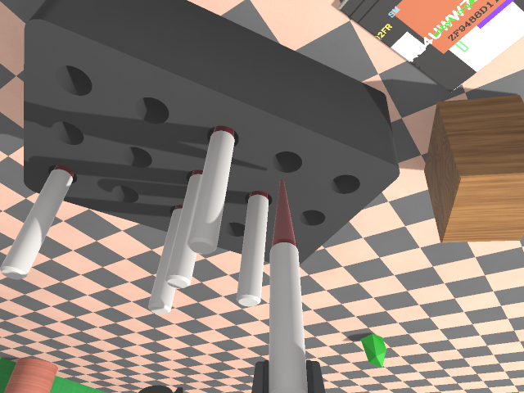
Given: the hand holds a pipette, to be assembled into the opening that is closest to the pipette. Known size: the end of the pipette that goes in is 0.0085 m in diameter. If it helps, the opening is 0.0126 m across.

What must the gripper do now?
Tilt the pipette's rear end 3° left and 14° to the far side, pivoting on its tip. Move the pipette 2 mm right and 5 mm to the near side. Then slide it straight in.
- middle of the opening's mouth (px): (286, 162)
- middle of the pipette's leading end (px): (281, 180)
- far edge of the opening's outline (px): (286, 172)
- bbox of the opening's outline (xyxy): [271, 151, 302, 172]
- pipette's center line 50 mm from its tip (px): (284, 270)
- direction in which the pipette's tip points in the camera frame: [0.02, -0.60, 0.80]
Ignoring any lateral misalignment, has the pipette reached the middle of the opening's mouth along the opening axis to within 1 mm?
no
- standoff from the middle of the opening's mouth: 5 mm
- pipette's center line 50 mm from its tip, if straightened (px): (275, 292)
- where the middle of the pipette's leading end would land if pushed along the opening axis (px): (282, 171)
